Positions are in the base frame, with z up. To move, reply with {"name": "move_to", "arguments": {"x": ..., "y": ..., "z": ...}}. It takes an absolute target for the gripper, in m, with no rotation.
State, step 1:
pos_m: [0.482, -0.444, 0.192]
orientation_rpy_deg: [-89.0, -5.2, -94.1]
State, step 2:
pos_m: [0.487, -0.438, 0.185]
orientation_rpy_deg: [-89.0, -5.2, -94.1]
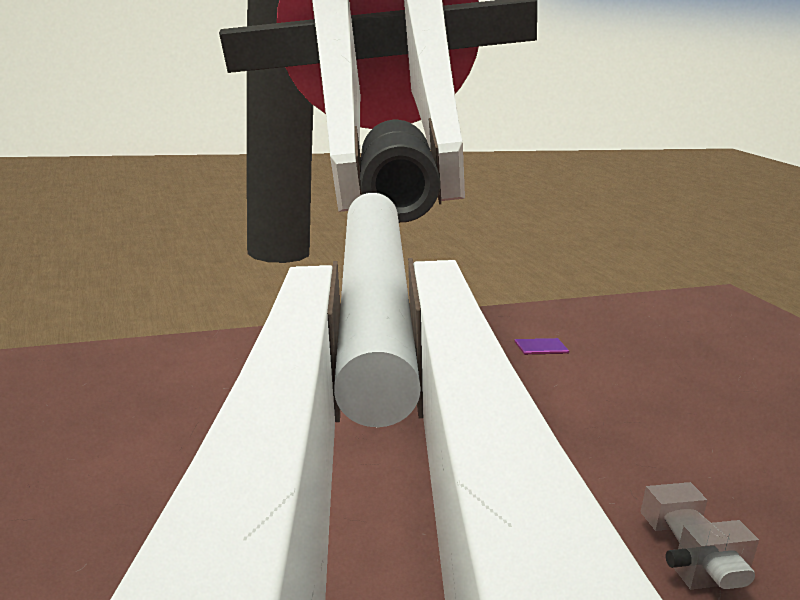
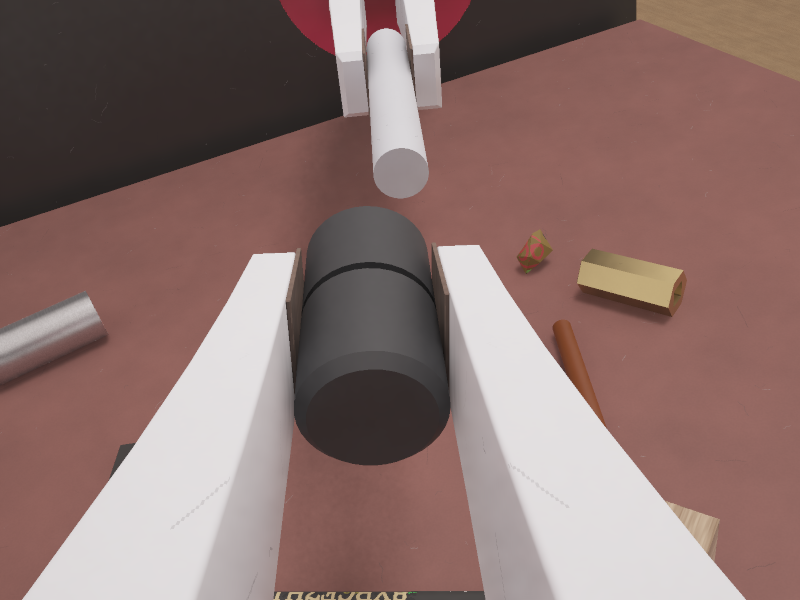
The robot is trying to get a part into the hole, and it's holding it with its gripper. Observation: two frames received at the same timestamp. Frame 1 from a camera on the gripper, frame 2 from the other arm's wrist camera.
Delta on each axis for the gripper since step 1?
[0.005, 0.006, -0.007]

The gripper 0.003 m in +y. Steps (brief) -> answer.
Now at [0.487, -0.438, 0.185]
Move by [0.000, 0.003, 0.000]
x: 0.487 + 0.000 = 0.487
y: -0.438 + 0.003 = -0.435
z: 0.185 + 0.000 = 0.185
Final answer: {"name": "move_to", "arguments": {"x": 0.487, "y": -0.435, "z": 0.185}}
